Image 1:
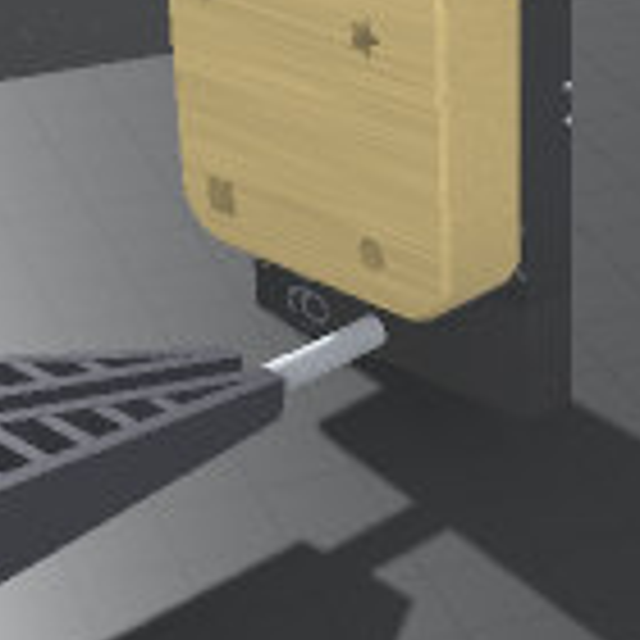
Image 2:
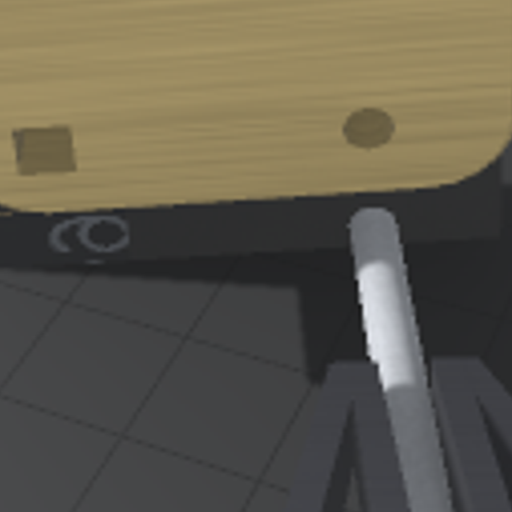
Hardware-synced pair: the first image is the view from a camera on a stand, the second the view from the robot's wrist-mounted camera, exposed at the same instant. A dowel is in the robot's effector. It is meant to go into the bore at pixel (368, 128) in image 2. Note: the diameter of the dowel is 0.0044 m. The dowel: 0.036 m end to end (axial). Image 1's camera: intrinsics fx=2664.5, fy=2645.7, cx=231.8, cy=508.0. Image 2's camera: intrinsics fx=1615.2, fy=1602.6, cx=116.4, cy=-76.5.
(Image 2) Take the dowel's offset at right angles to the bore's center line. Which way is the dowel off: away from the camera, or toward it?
away
